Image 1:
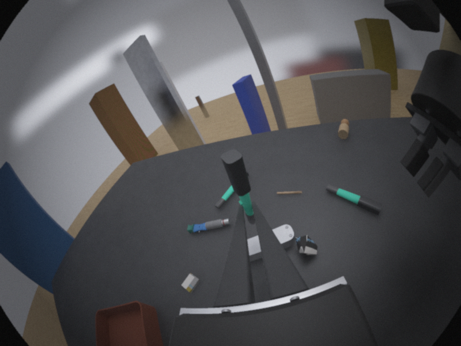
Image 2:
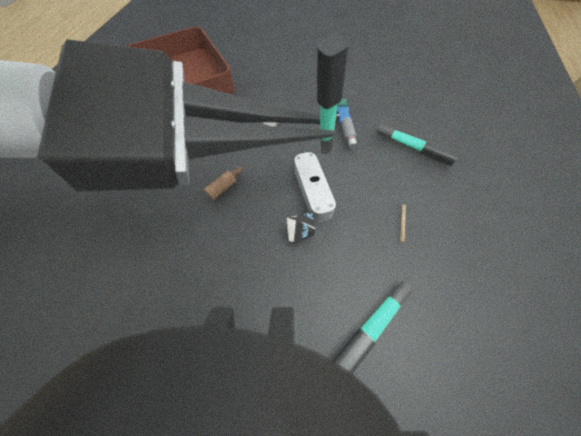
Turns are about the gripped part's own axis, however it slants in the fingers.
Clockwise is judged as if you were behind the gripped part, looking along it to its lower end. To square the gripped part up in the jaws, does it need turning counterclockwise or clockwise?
Clockwise
